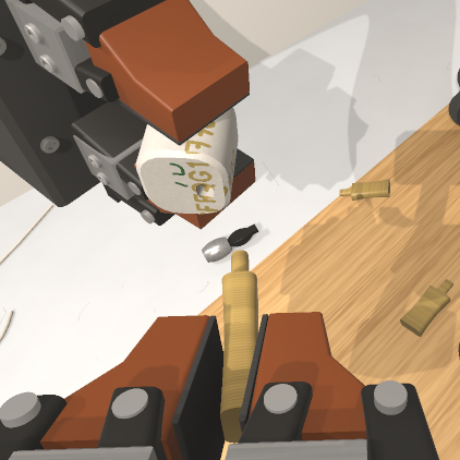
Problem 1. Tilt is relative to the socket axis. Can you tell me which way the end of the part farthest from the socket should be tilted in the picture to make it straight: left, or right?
Left
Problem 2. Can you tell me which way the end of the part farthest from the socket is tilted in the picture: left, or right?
Right
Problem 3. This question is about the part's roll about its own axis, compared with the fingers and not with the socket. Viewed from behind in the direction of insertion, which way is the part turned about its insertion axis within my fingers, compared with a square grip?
Clockwise
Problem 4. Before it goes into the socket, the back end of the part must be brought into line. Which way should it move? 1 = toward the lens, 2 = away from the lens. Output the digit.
2
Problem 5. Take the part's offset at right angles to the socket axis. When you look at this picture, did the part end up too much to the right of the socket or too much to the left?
right
